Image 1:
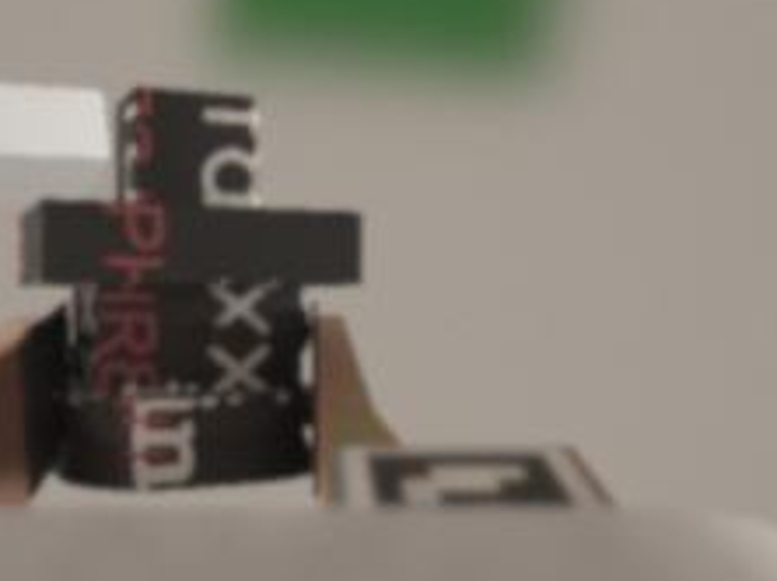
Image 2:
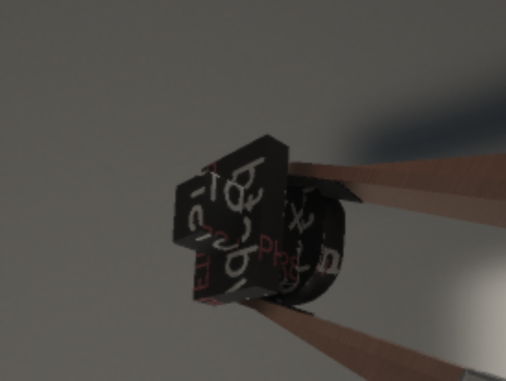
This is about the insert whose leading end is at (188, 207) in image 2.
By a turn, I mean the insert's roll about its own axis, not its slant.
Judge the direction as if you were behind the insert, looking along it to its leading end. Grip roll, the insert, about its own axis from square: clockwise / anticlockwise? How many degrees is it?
clockwise, 23 deg

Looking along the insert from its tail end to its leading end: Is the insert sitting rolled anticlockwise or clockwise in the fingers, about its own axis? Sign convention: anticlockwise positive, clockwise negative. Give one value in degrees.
-23

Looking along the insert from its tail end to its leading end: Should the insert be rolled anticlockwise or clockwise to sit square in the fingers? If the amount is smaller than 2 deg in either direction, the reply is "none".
anticlockwise

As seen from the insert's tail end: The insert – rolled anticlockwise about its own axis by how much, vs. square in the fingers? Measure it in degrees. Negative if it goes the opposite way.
-23
